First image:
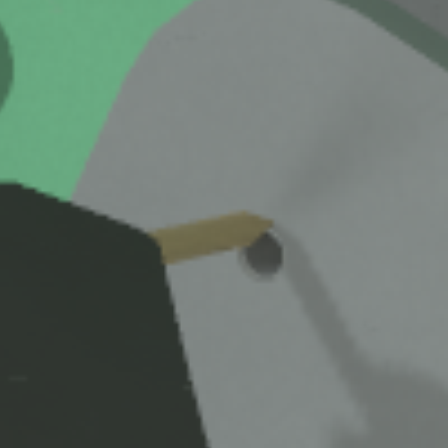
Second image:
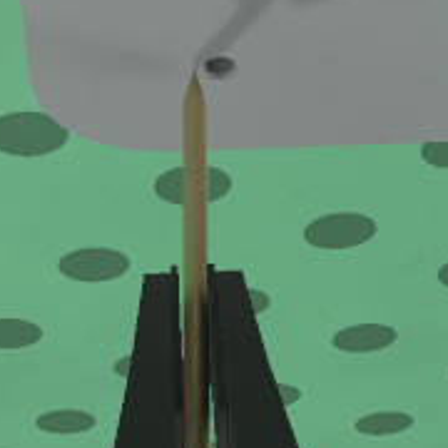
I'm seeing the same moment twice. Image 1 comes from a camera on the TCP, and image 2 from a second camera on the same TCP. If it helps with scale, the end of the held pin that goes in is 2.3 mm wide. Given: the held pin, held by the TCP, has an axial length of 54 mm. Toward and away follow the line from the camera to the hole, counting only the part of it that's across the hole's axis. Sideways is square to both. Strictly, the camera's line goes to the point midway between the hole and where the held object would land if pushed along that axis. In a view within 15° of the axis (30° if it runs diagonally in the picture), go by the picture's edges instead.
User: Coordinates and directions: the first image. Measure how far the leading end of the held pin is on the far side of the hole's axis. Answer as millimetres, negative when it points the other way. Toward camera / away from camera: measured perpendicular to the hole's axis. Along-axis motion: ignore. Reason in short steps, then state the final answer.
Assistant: The first image: tip at [271, 222], hole at [261, 255]
The second image: tip at [194, 72], hole at [219, 68]
Let g be the gap along the axis, d the offset away from the first image's camera, and s the offset downward in the first image
s ≈ -1.7 mm
In the first image it looks -1.4 mm out along the axis: 0.53 g + 0.85 d + 0.01 s = -1.4
In the second image it looks 0.2 mm out along the axis: 0.82 g + 0.38 d - 0.43 s = 0.2
Solving: g = 0.1 mm, d = -1.7 mm
Final answer: -1.7
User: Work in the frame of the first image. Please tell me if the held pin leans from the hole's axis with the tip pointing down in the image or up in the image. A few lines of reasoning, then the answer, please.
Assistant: Tip at [271, 222]
10 mm back along its center line: [189, 241]
If it were straight, that would be at [194, 253]
The difference has a component of 13.4 px up in the image
At about 16.25 px/mm, that's 13.4 / 16.25 = 0.8 mm
Its rear end leans asin(0.8 / 10) = 5° that way, so its tip points down in the image
Final answer: Down
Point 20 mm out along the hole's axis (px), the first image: [97, 324]
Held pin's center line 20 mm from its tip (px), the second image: [195, 272]
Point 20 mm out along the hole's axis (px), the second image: [235, 261]
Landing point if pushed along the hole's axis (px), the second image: [194, 71]
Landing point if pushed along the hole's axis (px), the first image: [272, 222]
